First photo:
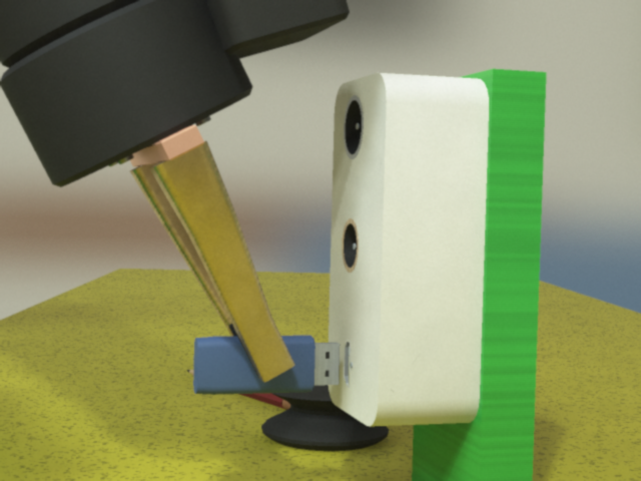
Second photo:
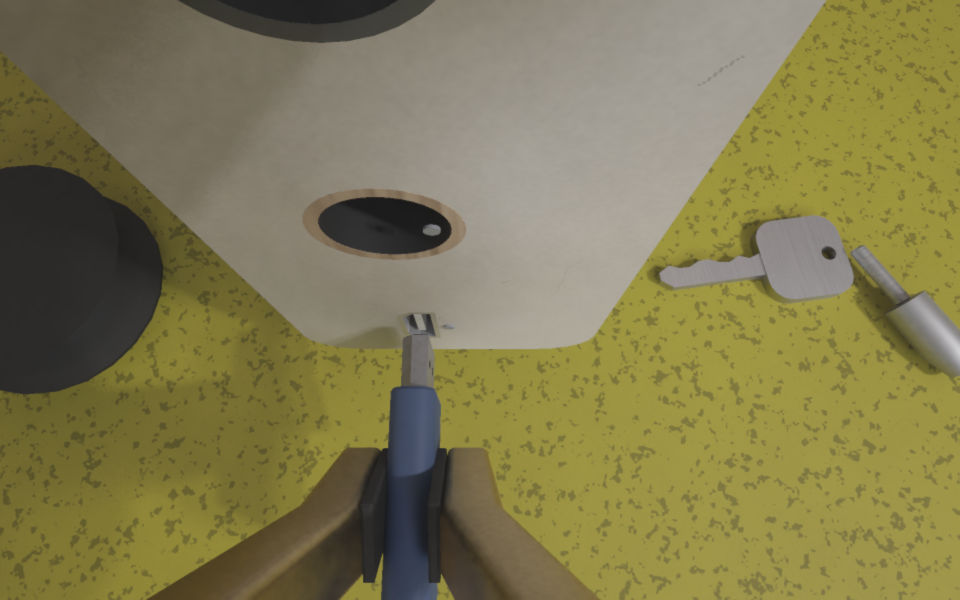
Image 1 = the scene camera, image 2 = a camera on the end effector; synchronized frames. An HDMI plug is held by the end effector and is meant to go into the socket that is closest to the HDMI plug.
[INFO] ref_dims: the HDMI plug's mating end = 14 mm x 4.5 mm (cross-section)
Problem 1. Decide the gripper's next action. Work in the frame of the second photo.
It's lined up and straight, so push it straight in.
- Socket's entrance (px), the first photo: (347, 362)
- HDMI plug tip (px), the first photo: (337, 363)
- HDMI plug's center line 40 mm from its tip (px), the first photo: (221, 365)
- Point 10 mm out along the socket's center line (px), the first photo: (318, 363)
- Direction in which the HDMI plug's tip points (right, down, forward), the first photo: [0.96, 0.01, 0.28]
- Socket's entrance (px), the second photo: (419, 325)
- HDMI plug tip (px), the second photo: (419, 344)
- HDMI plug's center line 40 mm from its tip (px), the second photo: (410, 595)
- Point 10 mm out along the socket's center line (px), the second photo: (417, 381)
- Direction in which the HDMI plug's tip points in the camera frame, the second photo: [0.00, -0.95, 0.32]
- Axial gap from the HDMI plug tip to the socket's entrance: 3.4 mm
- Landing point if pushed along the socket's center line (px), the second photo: (419, 325)
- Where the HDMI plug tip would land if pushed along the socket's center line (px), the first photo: (346, 362)
